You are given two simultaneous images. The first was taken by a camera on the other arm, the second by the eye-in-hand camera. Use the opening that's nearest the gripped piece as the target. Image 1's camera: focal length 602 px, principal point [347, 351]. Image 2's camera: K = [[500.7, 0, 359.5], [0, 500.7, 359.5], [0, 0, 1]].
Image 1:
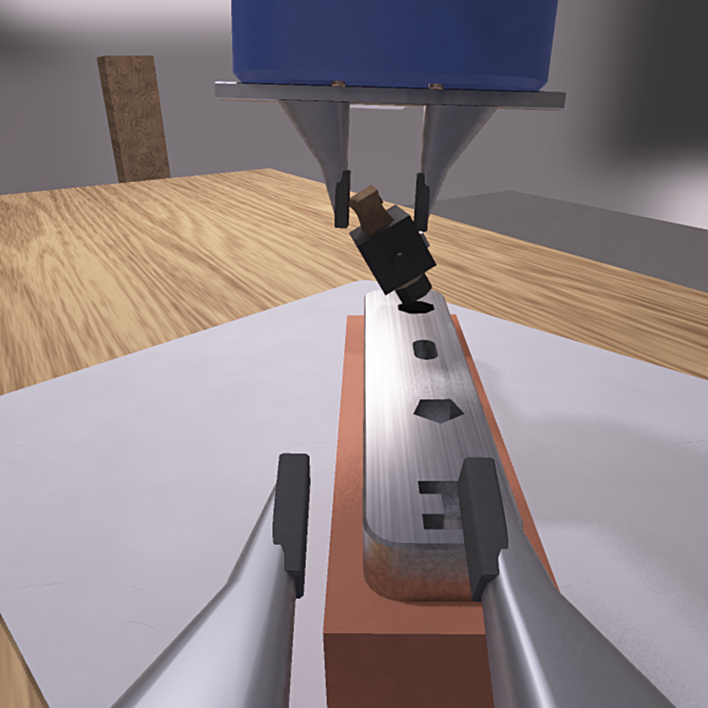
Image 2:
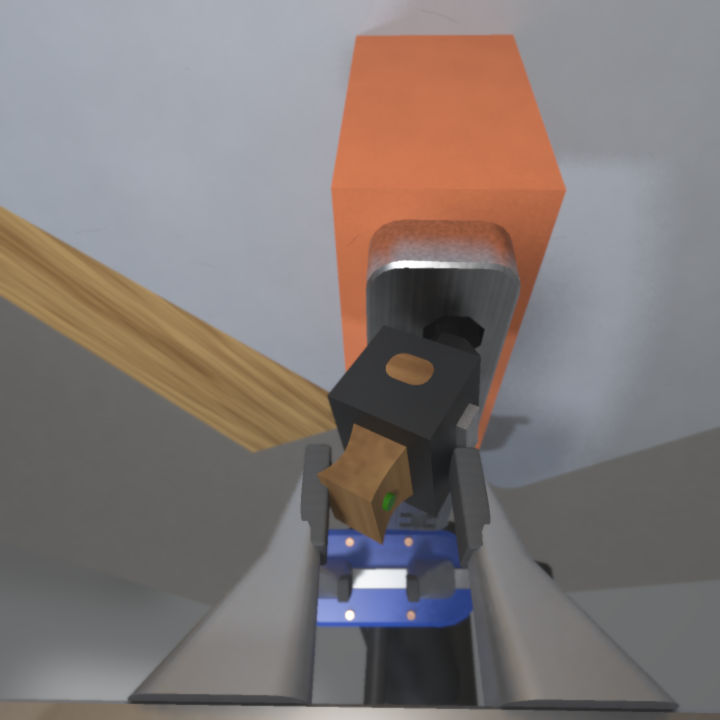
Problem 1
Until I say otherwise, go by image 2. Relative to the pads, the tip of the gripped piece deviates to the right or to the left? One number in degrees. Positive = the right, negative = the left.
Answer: +32

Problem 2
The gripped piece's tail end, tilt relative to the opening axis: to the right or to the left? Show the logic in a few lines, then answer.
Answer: Tip at [454, 354]
30 mm back along its center line: [395, 444]
If it were straight, that would be at [462, 462]
The difference has a component of 65.8 px to the left
At about 4.59 px/mm, that's 65.8 / 4.59 = 14.3 mm
Its tail end leans asin(14.3 / 30) = 28° that way, so its tip points to the right
Answer: left
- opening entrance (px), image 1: [415, 307]
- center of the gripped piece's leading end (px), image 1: [416, 294]
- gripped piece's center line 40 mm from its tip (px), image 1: [370, 212]
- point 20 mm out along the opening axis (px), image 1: [417, 262]
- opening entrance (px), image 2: [452, 336]
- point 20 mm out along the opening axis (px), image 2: [457, 400]
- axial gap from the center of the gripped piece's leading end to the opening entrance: 5.8 mm
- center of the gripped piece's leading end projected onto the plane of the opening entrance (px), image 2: [453, 337]
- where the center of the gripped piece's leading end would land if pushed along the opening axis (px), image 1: [416, 307]

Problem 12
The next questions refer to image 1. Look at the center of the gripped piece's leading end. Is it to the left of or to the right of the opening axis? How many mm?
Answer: right, 0.2 mm
